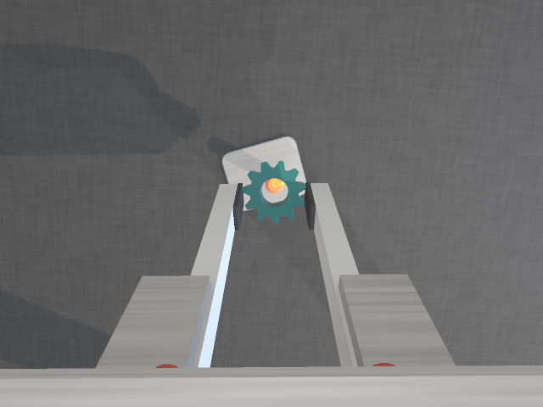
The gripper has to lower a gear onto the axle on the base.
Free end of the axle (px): (274, 184)
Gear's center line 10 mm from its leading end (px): (274, 192)
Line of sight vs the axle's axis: 7.1°
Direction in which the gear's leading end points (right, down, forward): [0.04, -0.14, 0.99]
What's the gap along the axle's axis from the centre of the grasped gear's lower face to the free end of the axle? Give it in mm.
Unclear from nearly end-on: about 18 to 36 mm. A look from the side would help.
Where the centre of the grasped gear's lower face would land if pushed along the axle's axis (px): (274, 182)
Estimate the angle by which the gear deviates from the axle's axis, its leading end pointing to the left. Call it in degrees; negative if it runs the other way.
-2.6
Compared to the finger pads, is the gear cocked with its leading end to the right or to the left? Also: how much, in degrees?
Right, 2.1°
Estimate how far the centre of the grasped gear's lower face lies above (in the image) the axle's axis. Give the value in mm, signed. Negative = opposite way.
1
